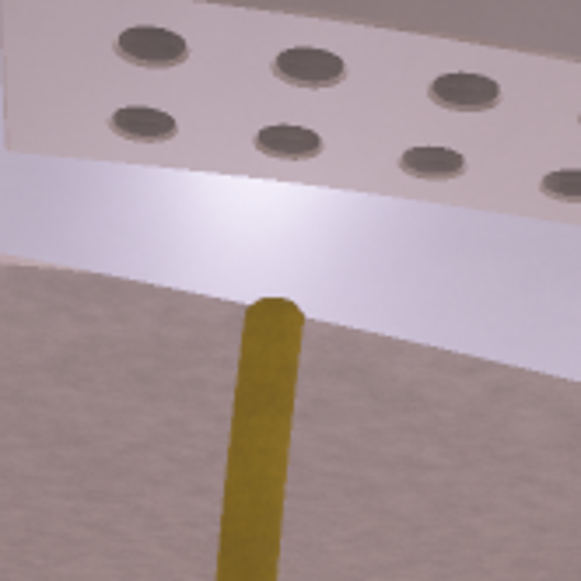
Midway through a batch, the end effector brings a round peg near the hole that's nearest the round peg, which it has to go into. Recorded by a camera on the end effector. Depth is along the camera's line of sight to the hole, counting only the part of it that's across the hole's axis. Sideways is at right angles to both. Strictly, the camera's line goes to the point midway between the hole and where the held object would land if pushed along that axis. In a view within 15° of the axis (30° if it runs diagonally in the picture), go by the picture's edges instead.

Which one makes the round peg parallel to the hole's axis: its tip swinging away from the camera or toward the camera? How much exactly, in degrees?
Away, 3 deg

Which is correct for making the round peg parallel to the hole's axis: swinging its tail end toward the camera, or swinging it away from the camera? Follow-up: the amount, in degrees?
Toward, 3 deg

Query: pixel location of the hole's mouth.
(309, 68)

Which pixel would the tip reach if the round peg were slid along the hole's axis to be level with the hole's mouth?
(312, 71)

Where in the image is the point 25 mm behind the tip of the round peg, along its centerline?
(249, 549)

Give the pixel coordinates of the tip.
(276, 303)

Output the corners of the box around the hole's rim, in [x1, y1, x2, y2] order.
[275, 50, 343, 85]

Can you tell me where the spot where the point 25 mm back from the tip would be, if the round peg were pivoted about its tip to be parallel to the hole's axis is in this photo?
(248, 546)

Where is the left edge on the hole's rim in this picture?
(275, 64)

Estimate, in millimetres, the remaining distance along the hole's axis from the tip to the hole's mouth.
27.1 mm

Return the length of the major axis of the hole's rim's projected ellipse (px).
68 px

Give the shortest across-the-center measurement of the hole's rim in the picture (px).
35 px
